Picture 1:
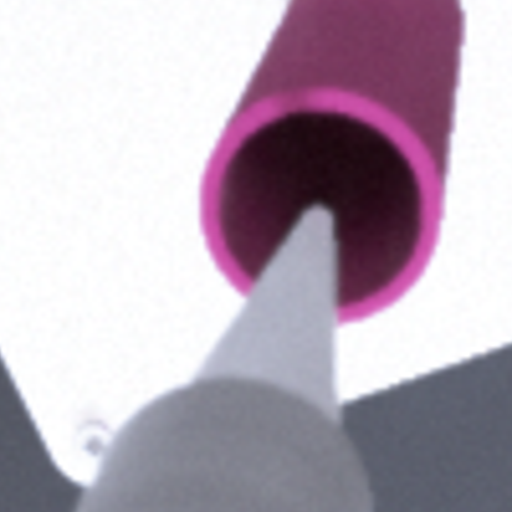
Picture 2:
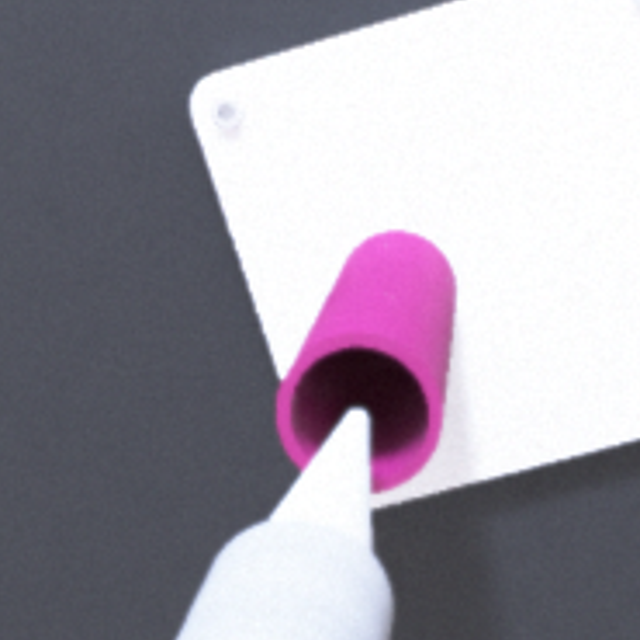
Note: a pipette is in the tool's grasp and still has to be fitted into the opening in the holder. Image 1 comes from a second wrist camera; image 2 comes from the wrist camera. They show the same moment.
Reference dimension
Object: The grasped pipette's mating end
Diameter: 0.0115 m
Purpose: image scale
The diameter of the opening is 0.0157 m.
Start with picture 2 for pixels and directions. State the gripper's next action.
It's lined up and straight, so push it straight in.
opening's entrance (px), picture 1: x=320, y=210
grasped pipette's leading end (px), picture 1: x=318, y=222
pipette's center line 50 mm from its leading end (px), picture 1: x=239, y=485
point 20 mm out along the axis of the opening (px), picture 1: x=295, y=292
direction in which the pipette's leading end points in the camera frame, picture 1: [0.00, -0.37, 0.93]
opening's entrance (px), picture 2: x=359, y=415
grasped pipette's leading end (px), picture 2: x=357, y=419
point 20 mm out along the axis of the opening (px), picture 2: x=342, y=470
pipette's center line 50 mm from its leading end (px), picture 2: x=303, y=593
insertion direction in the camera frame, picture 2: [0.00, -0.37, 0.93]
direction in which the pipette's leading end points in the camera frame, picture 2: [0.00, -0.37, 0.93]
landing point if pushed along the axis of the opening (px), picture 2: x=359, y=413
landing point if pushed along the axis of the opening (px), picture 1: x=320, y=213
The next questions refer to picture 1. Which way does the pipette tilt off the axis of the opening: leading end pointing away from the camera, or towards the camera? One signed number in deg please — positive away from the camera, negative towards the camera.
-0.2
